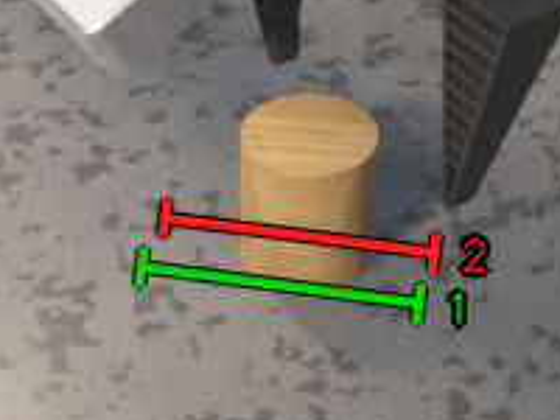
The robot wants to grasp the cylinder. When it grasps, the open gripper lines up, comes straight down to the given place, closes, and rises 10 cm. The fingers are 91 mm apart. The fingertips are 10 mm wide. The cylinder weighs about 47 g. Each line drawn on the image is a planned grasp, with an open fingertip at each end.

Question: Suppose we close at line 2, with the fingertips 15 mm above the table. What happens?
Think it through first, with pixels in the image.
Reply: Open fingertips: (164, 218) and (434, 252)
Way in: clear.
The fingers overlap it by 35 mm from their tips.
Width at the pads: 42 mm
Once gripped, the pads press on it about 15° from head-on.
Weight: about 47 g
Center of mass: (307, 194), 10 mm horizontally from the middle of where it's gripped
The pads can hold that.
Answer: It's held firmly, and lifts cleanly.
